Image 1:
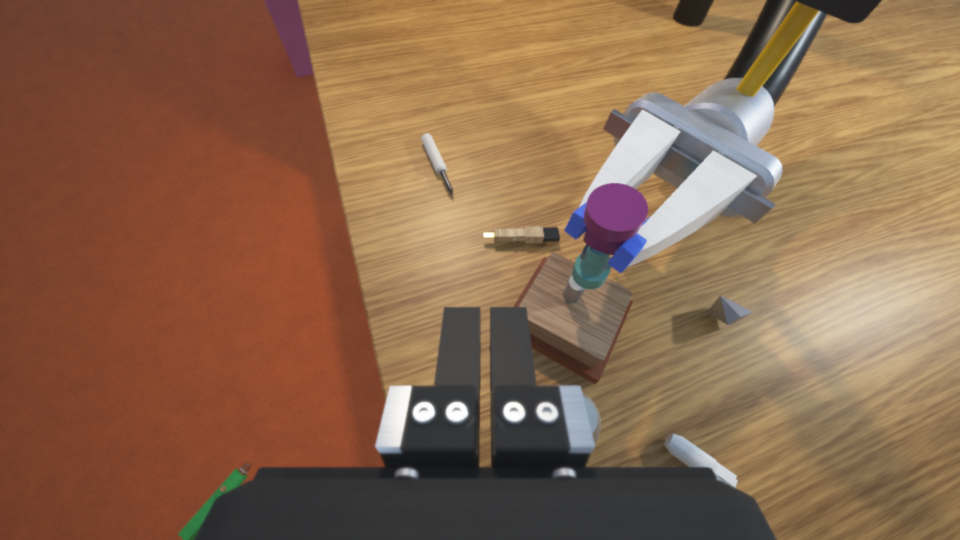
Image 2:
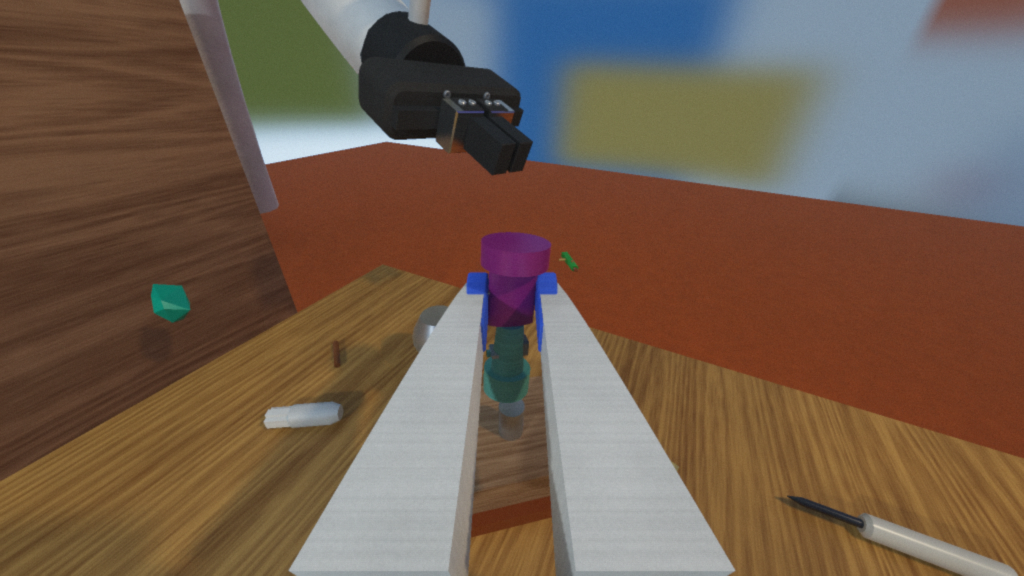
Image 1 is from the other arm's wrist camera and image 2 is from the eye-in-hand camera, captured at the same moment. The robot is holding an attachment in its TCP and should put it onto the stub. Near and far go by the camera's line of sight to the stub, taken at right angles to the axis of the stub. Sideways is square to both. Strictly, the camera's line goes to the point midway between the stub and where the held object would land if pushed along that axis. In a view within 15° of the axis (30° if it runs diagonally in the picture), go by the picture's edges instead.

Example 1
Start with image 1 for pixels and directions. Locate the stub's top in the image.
(578, 282)
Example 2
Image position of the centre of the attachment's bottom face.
(589, 274)
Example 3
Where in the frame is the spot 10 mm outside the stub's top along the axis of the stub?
(582, 275)
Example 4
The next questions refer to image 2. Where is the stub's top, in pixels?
(511, 405)
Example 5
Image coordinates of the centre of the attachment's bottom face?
(505, 387)
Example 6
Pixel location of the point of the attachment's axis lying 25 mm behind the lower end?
(508, 347)
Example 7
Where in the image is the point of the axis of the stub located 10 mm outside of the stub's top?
(512, 393)
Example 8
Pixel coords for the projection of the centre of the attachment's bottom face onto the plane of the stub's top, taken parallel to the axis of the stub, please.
(505, 406)
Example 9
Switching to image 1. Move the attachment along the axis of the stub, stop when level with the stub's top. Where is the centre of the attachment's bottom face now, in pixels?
(583, 284)
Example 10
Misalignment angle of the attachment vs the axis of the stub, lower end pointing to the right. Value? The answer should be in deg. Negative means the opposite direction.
4
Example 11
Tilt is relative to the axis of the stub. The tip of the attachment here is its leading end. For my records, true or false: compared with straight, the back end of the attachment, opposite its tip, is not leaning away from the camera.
True
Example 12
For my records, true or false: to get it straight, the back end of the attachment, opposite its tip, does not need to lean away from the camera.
False
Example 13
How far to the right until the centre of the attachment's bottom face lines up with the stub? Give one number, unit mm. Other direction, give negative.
-3.7
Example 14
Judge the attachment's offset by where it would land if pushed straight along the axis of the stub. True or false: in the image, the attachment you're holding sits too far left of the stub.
False
